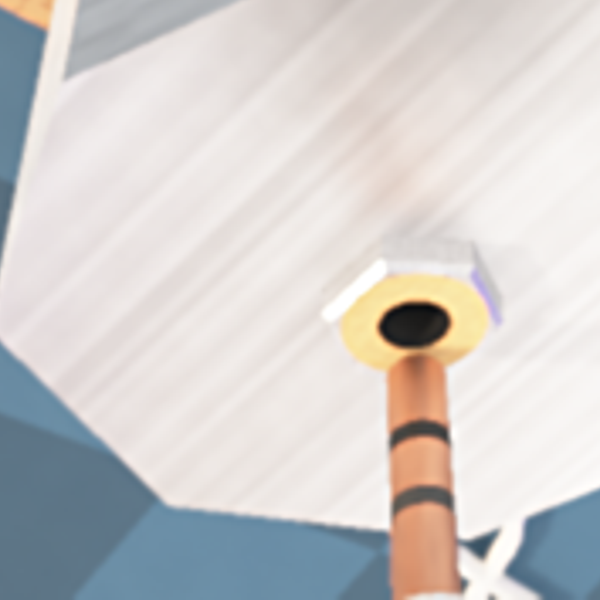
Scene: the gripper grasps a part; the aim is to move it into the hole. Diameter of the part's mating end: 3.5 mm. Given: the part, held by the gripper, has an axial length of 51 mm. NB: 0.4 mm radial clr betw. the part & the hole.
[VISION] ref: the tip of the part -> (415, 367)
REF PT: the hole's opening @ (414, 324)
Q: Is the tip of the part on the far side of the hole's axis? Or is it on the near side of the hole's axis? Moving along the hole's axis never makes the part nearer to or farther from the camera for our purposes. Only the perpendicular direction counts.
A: Far side
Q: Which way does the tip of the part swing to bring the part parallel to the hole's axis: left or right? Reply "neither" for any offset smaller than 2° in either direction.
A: neither
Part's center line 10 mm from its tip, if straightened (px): (423, 550)
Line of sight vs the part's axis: 55°
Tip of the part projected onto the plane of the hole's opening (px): (415, 364)
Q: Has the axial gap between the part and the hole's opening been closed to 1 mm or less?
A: Yes
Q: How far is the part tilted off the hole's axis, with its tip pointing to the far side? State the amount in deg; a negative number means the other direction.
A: 0
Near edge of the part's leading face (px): (415, 353)
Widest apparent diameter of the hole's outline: 76 px
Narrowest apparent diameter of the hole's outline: 50 px
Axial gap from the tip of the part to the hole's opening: 0.2 mm
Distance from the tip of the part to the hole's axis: 3.4 mm
